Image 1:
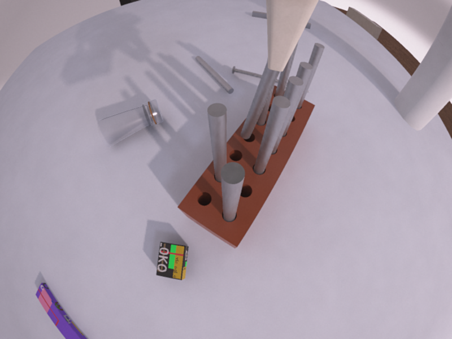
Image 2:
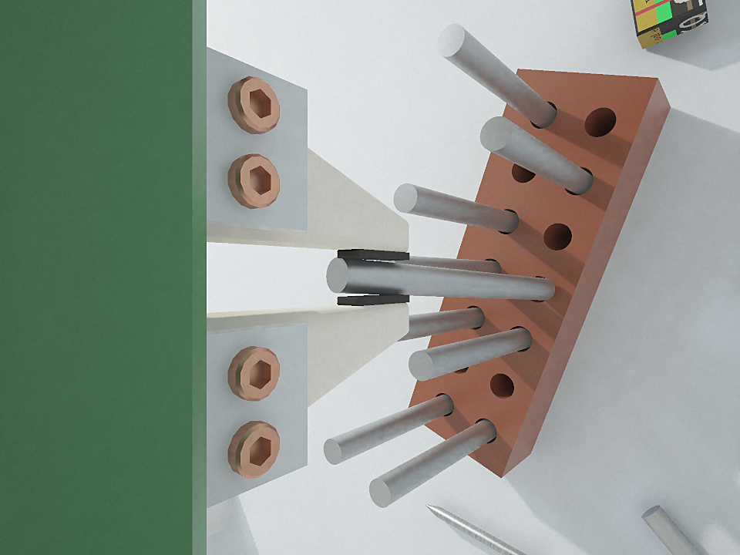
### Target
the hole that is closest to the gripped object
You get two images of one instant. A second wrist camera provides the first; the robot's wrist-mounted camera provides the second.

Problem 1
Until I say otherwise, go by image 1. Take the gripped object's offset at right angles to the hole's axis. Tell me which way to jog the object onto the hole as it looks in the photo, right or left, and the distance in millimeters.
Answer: Right, 2.4 millimeters

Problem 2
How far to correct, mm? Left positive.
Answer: -2.4 mm

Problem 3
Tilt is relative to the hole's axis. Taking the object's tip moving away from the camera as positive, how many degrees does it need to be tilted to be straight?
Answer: -3°

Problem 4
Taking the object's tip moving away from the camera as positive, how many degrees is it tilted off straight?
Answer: 3°

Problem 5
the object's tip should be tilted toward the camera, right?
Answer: yes

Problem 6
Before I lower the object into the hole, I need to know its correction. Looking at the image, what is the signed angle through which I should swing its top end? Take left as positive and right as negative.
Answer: 8°

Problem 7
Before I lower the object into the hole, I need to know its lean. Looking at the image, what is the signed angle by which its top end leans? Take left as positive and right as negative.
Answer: -8°

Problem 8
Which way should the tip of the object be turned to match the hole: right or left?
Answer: Right
